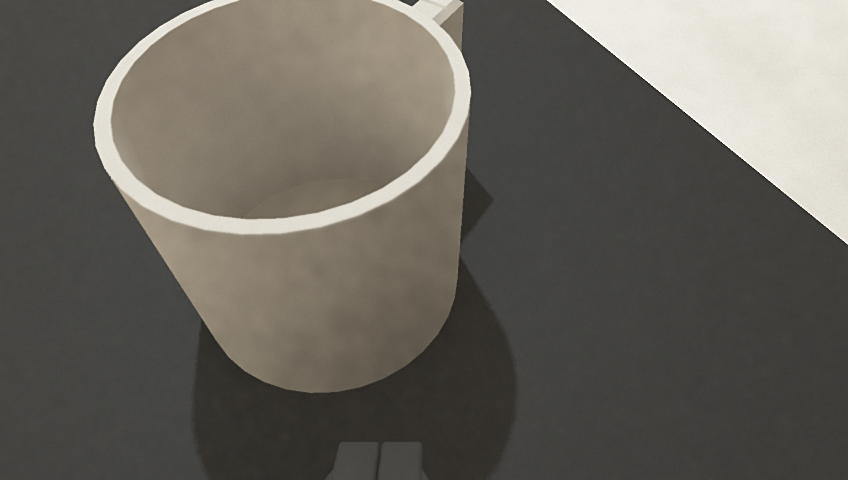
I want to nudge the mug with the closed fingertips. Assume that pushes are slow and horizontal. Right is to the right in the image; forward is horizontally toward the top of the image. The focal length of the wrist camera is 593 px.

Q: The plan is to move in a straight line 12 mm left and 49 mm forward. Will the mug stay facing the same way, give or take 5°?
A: Yes

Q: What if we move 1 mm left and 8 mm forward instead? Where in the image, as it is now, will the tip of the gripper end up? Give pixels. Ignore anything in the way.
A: (378, 418)

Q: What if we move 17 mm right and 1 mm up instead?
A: (463, 454)

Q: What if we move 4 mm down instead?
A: (382, 460)
